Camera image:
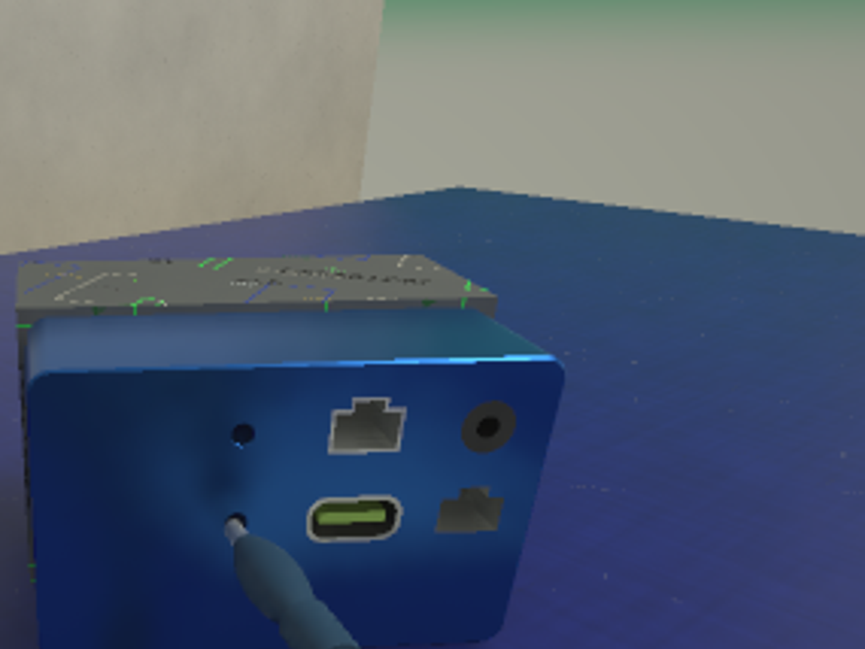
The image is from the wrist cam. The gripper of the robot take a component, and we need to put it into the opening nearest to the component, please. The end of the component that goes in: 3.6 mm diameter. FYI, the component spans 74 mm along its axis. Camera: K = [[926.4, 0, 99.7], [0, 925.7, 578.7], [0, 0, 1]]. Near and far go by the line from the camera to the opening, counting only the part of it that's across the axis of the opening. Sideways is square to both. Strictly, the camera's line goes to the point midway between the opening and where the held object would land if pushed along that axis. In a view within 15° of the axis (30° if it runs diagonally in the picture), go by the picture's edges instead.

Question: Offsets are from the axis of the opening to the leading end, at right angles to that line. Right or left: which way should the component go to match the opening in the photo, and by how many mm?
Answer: Right, 1.1 mm

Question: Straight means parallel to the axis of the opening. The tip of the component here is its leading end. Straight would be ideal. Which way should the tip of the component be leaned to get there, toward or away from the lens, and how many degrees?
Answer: Away from the lens, 4°

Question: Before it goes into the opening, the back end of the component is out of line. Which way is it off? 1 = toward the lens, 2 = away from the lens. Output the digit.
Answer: 2

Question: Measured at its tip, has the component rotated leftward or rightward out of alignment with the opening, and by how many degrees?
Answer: Leftward, 8°
